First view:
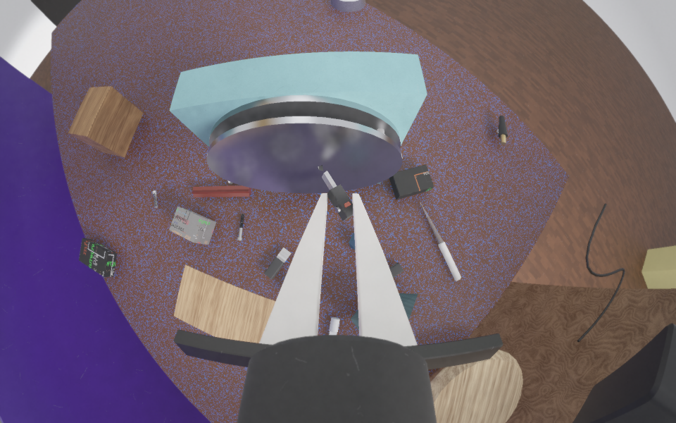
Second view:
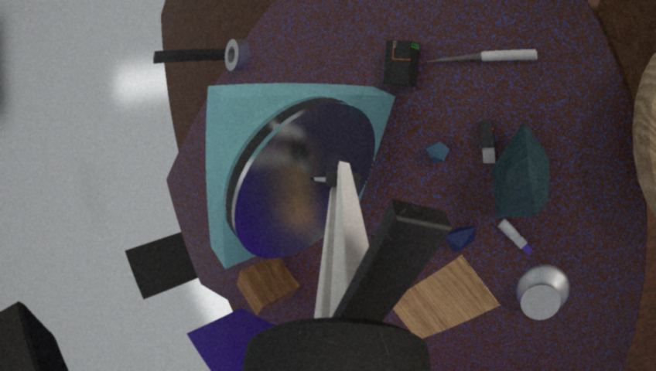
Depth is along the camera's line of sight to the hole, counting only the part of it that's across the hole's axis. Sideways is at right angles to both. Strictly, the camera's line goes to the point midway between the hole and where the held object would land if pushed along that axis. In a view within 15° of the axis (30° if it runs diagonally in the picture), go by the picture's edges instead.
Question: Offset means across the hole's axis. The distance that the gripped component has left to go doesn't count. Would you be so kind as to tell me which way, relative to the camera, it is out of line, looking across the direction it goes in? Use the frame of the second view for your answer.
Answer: Toward the camera
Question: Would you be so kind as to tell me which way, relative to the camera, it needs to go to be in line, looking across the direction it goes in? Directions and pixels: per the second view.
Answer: Away from the camera
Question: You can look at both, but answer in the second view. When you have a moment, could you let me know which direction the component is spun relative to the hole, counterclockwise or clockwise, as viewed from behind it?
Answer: Clockwise
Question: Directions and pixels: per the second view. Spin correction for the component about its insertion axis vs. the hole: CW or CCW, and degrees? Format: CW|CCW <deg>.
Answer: CCW 20
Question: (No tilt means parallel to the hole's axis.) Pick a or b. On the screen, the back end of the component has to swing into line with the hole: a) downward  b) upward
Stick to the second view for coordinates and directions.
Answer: a
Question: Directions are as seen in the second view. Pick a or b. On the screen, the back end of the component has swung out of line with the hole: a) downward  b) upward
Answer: b
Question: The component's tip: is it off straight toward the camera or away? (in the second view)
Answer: Away, by 19°.
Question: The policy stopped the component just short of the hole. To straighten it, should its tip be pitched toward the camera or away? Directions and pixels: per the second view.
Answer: Its tip should be pitched toward the camera.
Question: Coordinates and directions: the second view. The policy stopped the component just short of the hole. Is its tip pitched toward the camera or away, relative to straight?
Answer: Its tip is pitched away from the camera.
